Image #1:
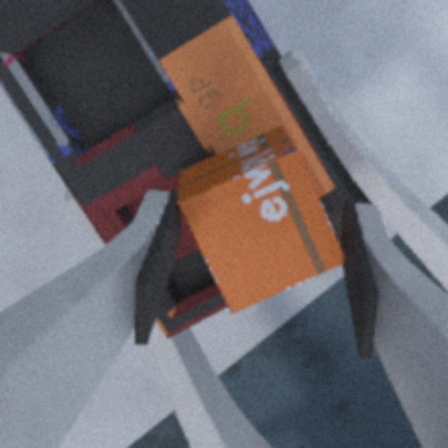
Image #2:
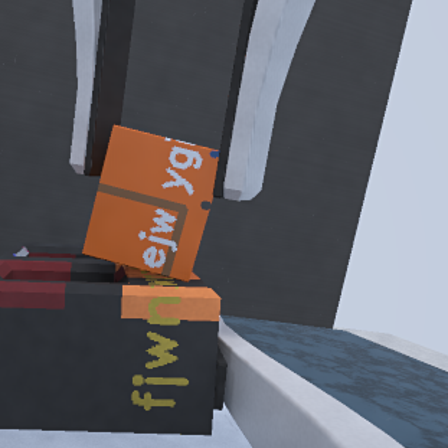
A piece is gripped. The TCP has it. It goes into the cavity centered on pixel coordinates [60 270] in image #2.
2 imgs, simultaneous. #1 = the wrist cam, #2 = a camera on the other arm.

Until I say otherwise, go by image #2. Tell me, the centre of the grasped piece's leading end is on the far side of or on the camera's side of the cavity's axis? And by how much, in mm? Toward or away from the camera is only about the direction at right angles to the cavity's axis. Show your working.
Image #2: leading end at (138, 259), cavity at (60, 270)
Image #1: leading end at (253, 197), cavity at (190, 235)
Let g be the gap along the axis, d the offset away from image #2's camera, and s the offset to the right in image #2
s ≈ 16.3 mm
In image #2 it looks 2.9 mm out along the axis: 0.99 g + 0.14 d - 0.01 s = 2.9
In image #1 it looks 5.9 mm across the axis (right is positive): -0.9 d + 0.43 s = 5.9
Solving: g = 2.9 mm, d = 1.2 mm
Answer: Far side, 1.2 mm
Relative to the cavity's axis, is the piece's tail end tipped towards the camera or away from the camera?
Towards
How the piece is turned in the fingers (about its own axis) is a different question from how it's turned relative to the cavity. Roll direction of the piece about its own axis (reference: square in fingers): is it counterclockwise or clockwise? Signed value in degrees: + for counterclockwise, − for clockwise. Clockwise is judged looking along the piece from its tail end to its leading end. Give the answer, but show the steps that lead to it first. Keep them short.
Across its leading end, its midline runs from (89, 246) to (187, 272)
Square in the fingers, that would run from (97, 244) to (181, 275)
So it's rolled about 28° counterclockwise
Answer: 28
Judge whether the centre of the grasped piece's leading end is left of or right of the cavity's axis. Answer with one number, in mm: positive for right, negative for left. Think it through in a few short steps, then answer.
Leading end at (138, 259), cavity at (60, 270)
Gap along the axis ≈ 2.9 mm
Pushed straight in, it lands at (137, 272)
Its miss has a component of 76.5 px right
Scale that way ≈ 4.7 px/mm
Offset = 76.5 / 4.7 = 16.3 mm
Answer: 16.3
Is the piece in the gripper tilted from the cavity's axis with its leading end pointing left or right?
Left
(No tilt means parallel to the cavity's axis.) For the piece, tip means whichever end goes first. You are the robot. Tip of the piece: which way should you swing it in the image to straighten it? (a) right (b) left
a
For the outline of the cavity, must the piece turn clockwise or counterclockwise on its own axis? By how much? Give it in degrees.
Counterclockwise, 7 degrees
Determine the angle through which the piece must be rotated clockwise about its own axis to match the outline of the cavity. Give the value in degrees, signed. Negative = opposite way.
-7
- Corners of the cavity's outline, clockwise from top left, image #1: (111, 213), (208, 157), (270, 257), (174, 308)
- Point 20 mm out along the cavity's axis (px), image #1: (166, 270)
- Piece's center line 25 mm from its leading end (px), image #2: (169, 142)
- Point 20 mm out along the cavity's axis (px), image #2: (63, 175)
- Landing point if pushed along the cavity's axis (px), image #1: (256, 193)
